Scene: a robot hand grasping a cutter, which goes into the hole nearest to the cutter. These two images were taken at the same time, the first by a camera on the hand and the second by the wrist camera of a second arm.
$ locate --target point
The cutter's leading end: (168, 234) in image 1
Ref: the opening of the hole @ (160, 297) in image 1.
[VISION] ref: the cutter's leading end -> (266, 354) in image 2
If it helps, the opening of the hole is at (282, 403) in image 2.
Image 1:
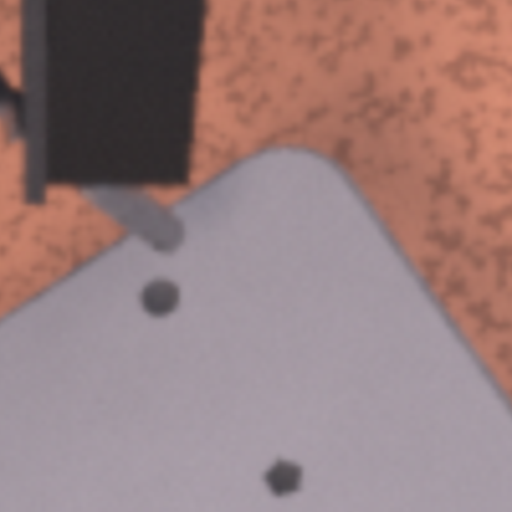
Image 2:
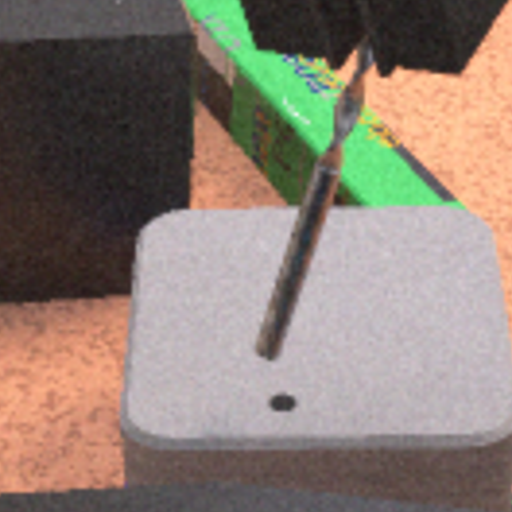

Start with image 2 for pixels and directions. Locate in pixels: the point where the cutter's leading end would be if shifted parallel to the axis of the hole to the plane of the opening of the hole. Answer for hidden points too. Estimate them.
(267, 406)

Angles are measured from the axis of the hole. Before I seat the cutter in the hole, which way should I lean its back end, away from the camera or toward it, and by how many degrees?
Toward the camera, by 11 degrees.

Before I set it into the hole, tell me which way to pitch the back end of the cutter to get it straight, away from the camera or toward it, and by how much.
Toward the camera by 11°

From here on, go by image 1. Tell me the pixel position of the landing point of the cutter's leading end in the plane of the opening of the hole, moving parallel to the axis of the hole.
(174, 280)

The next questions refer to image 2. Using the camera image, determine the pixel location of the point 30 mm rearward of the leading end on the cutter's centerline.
(344, 120)

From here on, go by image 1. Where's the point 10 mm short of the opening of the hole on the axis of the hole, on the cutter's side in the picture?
(151, 239)

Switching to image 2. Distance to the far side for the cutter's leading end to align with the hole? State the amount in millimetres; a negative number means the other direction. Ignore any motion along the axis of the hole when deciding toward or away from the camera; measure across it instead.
+0.7

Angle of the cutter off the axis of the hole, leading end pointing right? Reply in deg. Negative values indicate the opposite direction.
-18

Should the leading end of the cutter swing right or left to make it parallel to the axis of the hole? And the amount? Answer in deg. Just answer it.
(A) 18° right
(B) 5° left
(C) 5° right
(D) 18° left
A

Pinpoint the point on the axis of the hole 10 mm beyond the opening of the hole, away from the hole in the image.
(281, 336)
